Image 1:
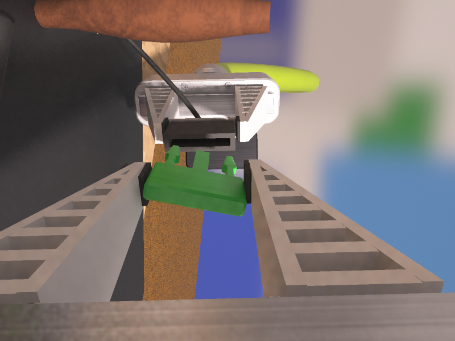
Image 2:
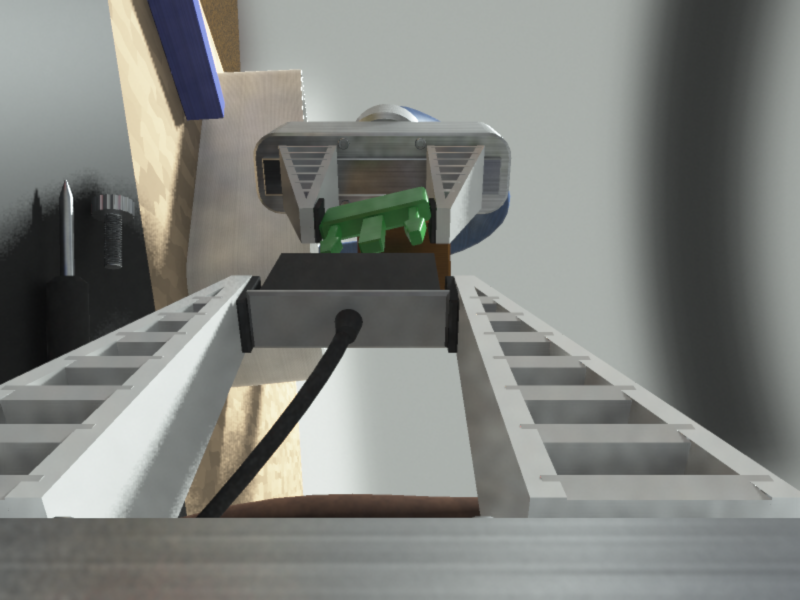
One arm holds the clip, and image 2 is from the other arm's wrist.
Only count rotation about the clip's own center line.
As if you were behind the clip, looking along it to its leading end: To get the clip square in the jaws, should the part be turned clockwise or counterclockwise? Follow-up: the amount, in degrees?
Counterclockwise, 13°
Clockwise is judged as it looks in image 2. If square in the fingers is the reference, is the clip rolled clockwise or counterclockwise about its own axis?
Counterclockwise
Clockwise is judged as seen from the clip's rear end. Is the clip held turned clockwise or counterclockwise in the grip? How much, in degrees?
Clockwise, 13°
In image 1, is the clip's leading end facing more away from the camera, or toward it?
Away
